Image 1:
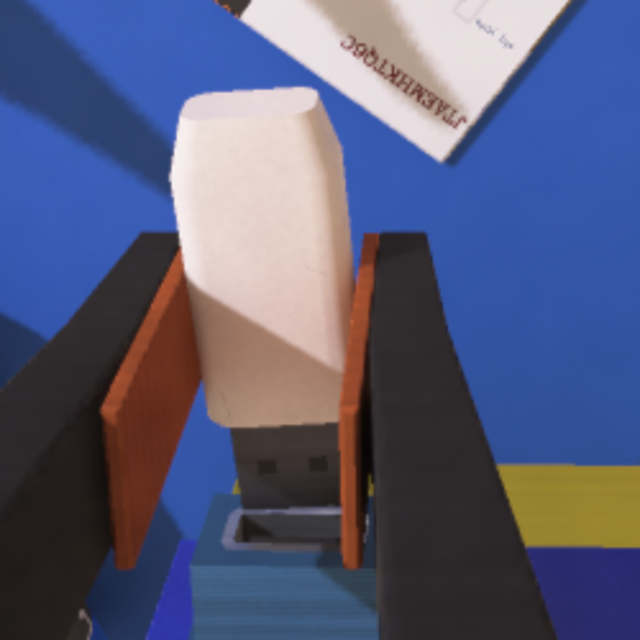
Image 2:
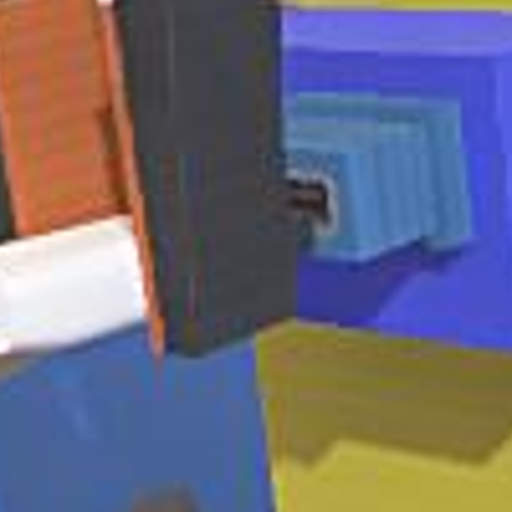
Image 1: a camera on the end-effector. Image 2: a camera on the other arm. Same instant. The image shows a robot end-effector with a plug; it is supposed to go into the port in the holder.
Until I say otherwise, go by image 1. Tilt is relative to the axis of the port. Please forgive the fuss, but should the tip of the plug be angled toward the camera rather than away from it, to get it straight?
Yes

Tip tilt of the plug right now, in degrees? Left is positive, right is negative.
-4°

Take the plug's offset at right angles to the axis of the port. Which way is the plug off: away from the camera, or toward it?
away

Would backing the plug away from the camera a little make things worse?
Yes
